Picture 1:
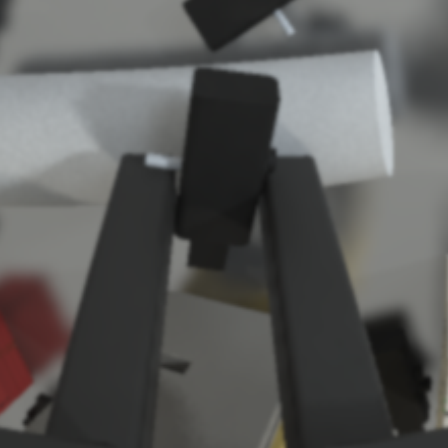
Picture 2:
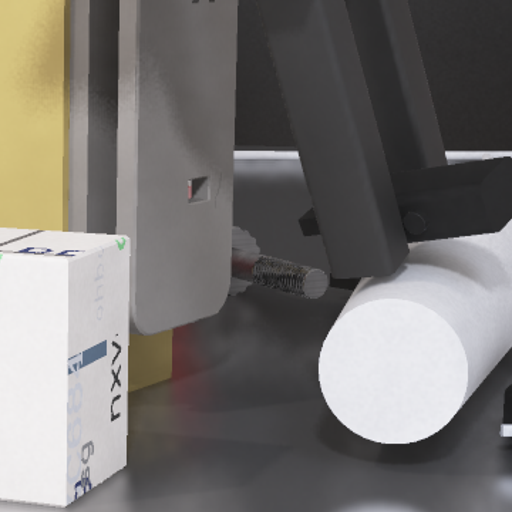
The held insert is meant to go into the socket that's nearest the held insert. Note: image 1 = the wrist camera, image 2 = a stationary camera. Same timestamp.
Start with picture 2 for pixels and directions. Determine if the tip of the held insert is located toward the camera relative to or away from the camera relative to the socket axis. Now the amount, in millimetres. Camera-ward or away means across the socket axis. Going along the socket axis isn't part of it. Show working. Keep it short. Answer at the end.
Picture 2: leading end at (309, 220), socket at (199, 190)
Picture 1: leading end at (205, 263), socket at (169, 361)
Let g be the gap along the axis, d the offset away from picture 2's camera, and s the offset downward in picture 2
s ≈ 3.1 mm
In picture 2 it looks 16.8 mm out along the axis: 0.88 g + 0.47 d = 16.8
In picture 1 it looks 4.7 mm across the axis (right is positive): -0.87 d + 0.5 s = 4.7
Solving: g = 21.0 mm, d = -3.6 mm
=> 3.6 mm toward
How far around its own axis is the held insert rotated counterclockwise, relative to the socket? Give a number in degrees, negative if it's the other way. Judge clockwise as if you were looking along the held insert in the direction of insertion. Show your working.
Across its leading end, its midline runs from (306, 211) to (312, 228)
Matched to the socket, that would run from (308, 210) to (310, 229)
So it's rolled about 19° counterclockwise
=> 19
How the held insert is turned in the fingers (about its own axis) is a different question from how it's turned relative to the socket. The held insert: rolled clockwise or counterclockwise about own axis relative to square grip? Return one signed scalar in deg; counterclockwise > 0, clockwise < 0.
-2
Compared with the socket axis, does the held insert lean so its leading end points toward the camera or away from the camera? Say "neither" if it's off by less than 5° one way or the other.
Away
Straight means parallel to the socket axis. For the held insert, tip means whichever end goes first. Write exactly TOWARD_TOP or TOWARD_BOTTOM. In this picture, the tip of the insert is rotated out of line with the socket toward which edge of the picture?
TOWARD_BOTTOM
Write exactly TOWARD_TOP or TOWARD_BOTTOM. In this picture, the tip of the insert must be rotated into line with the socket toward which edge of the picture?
TOWARD_TOP
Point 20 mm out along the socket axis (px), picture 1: (174, 269)
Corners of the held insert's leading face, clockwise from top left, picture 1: (187, 254), (224, 259), (224, 271), (186, 267)
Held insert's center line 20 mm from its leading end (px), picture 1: (222, 164)
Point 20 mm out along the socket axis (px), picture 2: (315, 199)
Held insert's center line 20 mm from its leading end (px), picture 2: (425, 204)
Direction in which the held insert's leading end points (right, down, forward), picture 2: [-0.73, 0.07, 0.68]
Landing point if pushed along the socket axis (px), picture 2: (186, 209)
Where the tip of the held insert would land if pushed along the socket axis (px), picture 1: (197, 359)
